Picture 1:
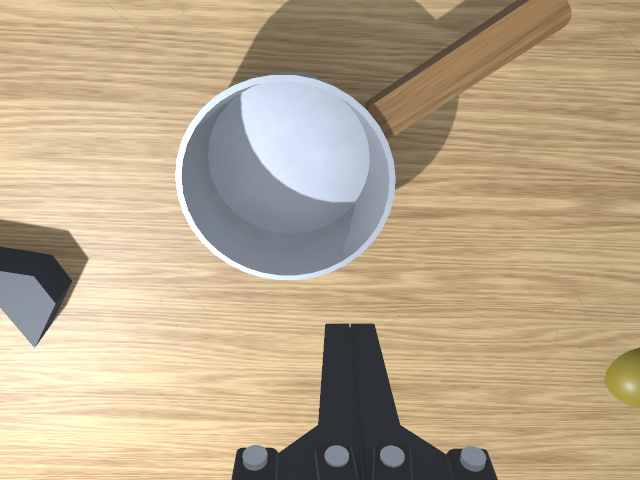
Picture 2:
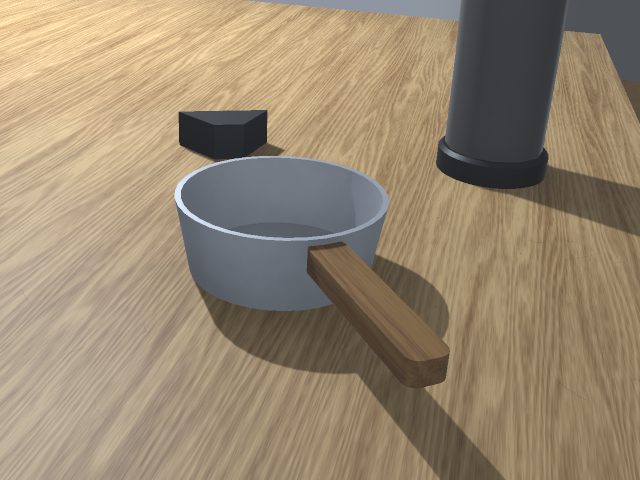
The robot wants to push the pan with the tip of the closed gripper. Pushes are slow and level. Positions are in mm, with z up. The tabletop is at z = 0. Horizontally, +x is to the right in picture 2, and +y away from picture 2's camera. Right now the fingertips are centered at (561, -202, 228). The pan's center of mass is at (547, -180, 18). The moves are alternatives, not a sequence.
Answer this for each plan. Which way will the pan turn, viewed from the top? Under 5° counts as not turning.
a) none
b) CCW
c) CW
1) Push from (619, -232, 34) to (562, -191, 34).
a
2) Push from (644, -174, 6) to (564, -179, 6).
a
